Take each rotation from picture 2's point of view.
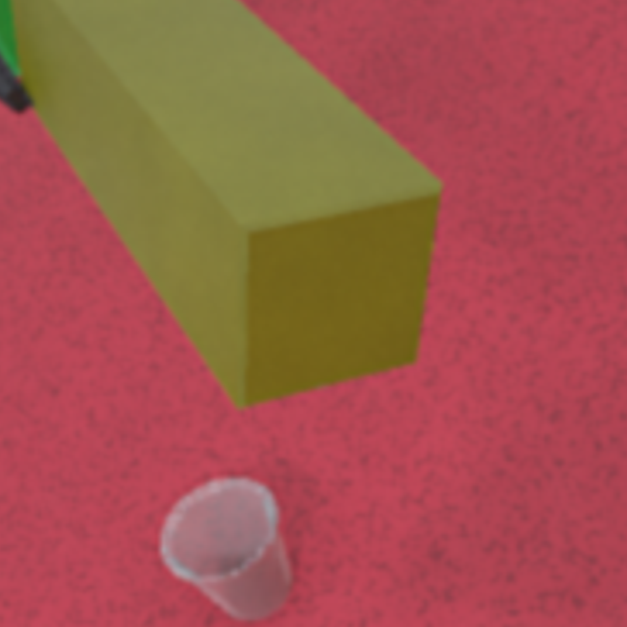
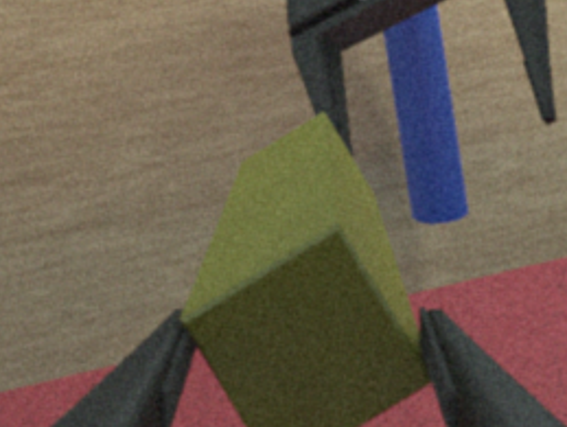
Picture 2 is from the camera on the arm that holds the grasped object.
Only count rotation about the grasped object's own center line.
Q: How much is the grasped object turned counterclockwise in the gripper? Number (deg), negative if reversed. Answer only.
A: 31
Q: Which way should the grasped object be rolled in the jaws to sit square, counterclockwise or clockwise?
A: clockwise
